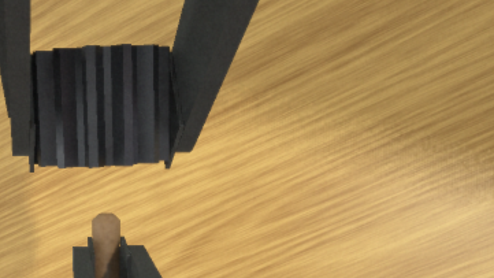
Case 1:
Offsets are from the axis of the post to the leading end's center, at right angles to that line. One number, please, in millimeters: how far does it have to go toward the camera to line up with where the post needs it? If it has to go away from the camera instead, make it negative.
-7 mm
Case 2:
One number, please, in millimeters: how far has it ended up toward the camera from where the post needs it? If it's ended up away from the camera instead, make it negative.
+7 mm
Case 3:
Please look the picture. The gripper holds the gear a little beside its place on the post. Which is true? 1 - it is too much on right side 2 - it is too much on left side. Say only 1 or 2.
2
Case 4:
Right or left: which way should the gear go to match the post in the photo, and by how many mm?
Right, 1 mm
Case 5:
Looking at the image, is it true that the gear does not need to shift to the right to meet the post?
No
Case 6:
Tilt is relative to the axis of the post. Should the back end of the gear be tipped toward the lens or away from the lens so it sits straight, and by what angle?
Toward the lens, 2.0°
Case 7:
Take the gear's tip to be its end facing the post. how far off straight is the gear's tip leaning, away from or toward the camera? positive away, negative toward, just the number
-2.0°
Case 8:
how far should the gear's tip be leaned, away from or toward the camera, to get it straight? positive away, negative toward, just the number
+2.0°
